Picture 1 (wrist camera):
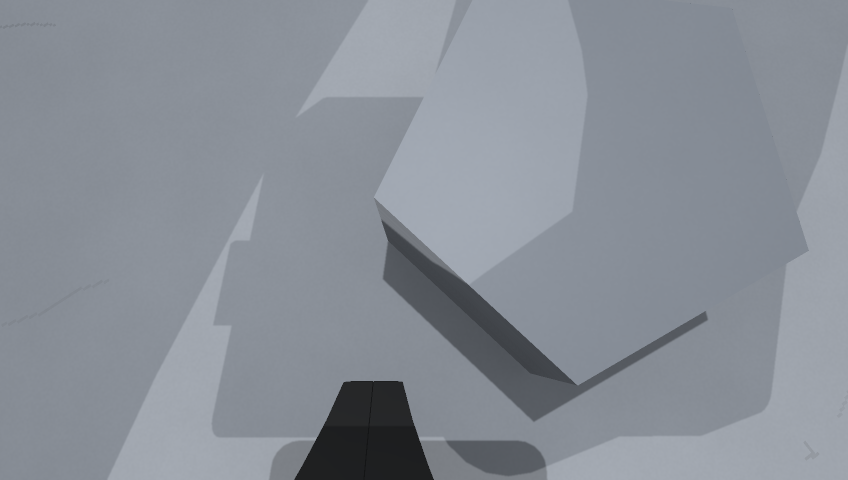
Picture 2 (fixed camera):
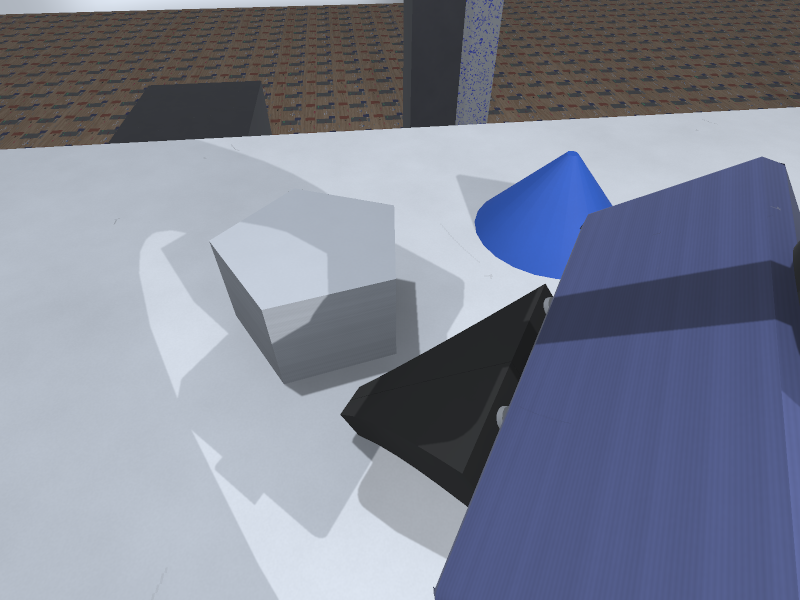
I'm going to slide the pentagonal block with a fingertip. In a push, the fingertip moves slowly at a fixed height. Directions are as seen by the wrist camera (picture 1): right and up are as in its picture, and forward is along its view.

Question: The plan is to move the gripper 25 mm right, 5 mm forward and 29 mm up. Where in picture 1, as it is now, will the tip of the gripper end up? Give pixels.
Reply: (491, 254)

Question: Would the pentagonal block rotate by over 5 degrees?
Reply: No

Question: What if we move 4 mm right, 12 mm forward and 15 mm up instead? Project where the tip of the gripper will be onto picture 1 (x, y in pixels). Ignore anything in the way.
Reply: (398, 314)

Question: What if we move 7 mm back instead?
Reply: (372, 401)
